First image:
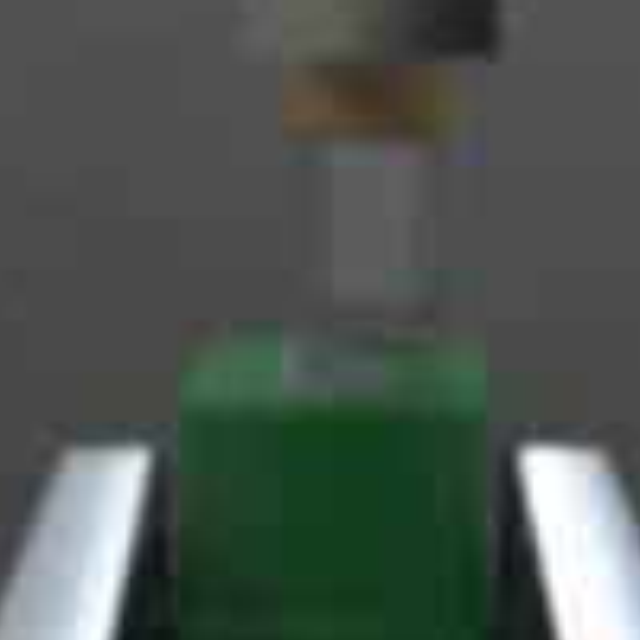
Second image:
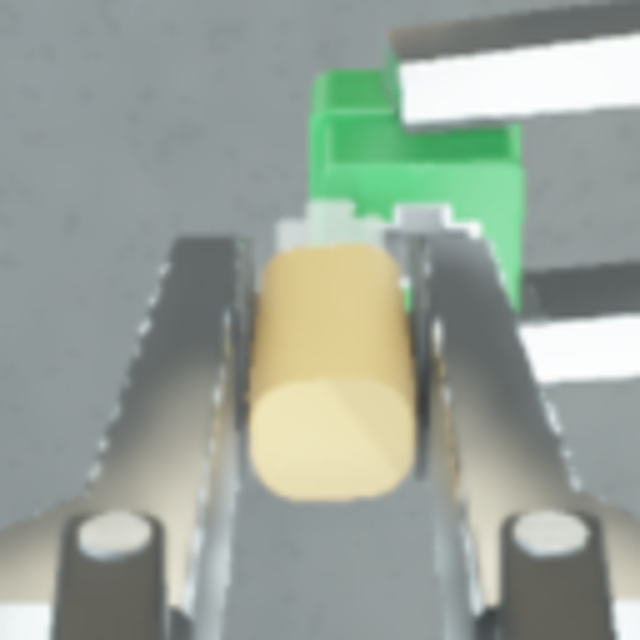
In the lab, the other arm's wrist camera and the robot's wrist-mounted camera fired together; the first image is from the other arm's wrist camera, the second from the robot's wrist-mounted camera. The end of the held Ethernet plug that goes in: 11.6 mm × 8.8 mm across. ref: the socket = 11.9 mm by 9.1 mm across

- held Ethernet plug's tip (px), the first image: [370, 316]
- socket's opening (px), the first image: [338, 370]
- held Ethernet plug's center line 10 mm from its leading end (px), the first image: [372, 192]
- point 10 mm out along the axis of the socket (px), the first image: [339, 239]
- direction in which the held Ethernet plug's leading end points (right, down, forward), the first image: [-0.01, 0.95, 0.30]
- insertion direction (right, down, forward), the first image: [-0.01, 0.95, 0.30]
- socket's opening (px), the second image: [421, 254]
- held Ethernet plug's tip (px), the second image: [331, 245]
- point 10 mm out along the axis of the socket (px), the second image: [426, 288]
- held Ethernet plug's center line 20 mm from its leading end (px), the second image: [332, 317]
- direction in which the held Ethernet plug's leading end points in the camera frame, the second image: [0.00, -0.38, 0.92]
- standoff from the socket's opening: 2 mm
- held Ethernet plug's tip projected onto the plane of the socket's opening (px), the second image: [331, 238]
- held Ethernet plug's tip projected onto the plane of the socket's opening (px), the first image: [370, 341]
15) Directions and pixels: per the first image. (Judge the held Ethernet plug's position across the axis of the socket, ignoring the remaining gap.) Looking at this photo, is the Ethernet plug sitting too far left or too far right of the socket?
It's sitting too far right.
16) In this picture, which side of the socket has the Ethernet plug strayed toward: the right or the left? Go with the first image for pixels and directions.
It has strayed toward the right.
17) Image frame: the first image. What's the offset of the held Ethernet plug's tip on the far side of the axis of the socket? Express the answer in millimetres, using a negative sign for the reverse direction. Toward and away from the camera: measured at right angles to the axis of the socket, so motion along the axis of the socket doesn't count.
10
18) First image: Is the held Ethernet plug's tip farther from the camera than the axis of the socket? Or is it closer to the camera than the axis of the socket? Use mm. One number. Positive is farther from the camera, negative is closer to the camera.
10
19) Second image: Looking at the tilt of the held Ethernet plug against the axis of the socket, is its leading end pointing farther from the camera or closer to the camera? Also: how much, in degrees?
0.0 degrees
